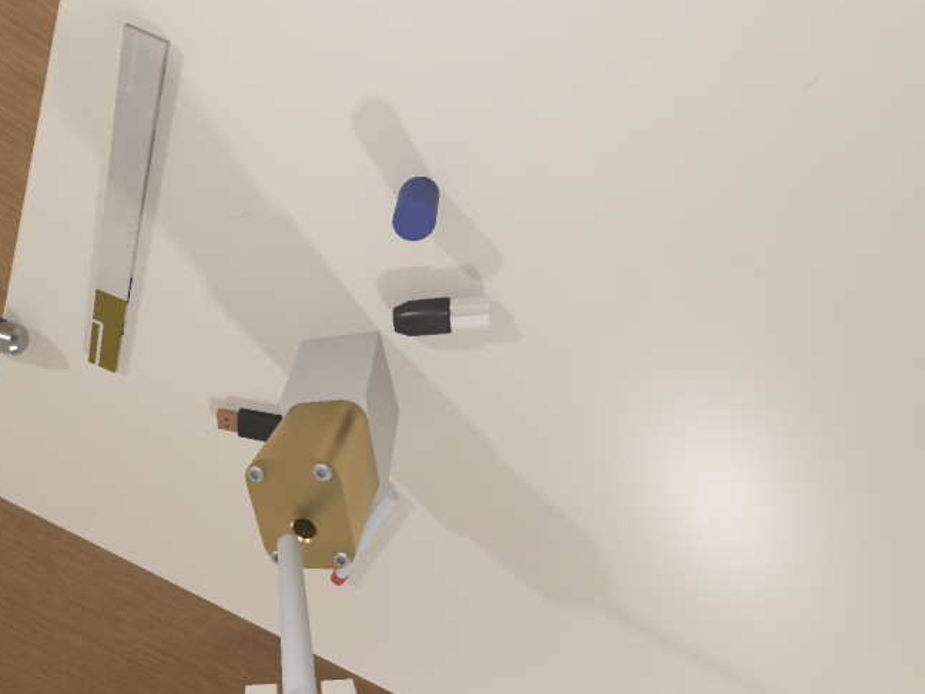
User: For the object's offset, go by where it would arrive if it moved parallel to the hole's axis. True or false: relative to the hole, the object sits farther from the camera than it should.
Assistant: True
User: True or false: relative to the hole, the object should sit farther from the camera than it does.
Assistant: False
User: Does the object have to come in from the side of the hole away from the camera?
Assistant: Yes
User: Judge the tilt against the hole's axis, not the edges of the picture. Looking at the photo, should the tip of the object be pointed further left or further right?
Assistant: It should be pointed further right.
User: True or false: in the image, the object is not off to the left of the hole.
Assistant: False
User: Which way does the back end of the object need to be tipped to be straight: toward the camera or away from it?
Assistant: The back end needs to be tipped away from the camera.
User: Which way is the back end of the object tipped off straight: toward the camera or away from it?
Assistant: The back end is tipped toward the camera.
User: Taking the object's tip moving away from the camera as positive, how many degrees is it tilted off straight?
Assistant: 15.9°
